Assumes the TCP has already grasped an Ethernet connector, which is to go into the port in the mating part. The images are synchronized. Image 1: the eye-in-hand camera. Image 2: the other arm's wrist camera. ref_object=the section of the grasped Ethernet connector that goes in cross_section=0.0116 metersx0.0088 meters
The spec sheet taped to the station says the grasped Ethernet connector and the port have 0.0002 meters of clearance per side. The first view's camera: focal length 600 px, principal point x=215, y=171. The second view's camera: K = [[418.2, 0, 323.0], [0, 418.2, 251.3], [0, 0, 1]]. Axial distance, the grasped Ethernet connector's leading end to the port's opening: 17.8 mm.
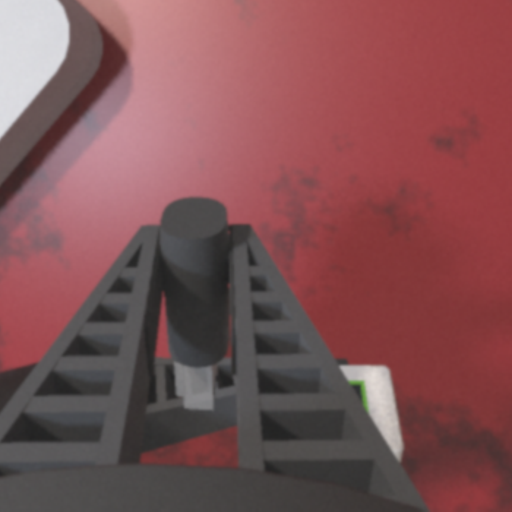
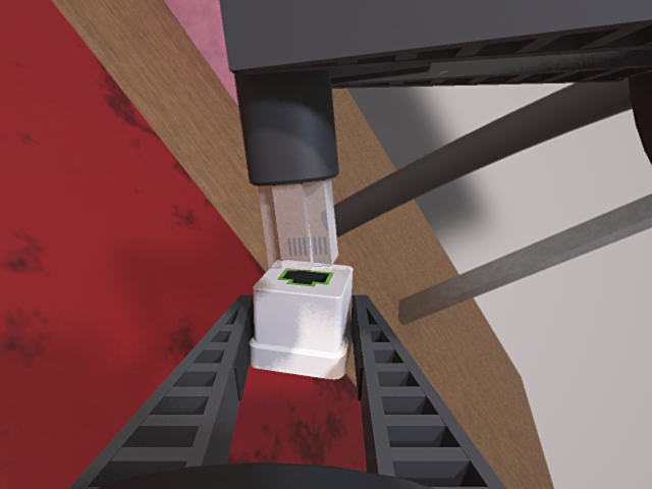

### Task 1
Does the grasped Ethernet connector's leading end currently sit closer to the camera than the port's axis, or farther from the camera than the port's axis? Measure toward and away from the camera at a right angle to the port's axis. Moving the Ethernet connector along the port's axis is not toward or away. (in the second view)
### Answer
closer

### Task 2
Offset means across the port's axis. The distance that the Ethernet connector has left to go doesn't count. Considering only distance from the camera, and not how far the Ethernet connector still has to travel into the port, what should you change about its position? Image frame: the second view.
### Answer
Move it farther from the camera

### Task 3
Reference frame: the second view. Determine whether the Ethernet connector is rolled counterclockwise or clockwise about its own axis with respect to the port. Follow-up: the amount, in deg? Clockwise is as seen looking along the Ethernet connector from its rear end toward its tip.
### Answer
0 degrees

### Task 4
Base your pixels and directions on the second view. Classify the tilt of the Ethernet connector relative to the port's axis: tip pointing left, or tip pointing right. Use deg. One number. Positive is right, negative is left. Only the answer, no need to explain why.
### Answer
7

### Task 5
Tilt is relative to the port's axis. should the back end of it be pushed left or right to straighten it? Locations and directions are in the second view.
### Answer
right

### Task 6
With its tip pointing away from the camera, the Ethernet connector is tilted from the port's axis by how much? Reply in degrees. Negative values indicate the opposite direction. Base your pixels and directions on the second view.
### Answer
-5

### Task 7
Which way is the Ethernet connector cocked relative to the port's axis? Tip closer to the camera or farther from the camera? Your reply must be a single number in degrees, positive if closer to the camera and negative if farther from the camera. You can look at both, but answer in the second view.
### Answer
5
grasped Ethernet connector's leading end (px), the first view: x=201, y=389
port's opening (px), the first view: x=349, y=404
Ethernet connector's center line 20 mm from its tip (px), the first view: x=198, y=325
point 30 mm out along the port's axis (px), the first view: x=355, y=330
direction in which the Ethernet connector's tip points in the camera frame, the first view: [0.02, 0.88, 0.48]
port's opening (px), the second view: x=306, y=276
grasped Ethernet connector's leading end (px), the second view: x=304, y=262
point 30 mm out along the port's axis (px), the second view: x=308, y=168
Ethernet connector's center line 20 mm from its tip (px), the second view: x=291, y=151
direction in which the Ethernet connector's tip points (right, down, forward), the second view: [0.10, 0.97, 0.24]
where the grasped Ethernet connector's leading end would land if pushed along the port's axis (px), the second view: x=303, y=346
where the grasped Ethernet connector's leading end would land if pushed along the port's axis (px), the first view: x=208, y=430
